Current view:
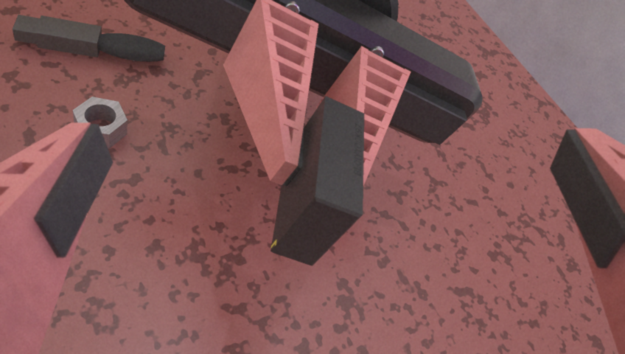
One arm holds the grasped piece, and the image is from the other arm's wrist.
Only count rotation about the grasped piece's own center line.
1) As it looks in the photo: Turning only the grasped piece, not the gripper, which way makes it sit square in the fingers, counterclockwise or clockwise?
Clockwise

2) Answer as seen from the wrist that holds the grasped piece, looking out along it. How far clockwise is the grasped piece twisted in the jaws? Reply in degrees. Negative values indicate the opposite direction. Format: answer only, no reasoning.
+3

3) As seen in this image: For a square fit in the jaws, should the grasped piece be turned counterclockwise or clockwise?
Clockwise

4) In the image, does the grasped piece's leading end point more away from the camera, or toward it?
Toward
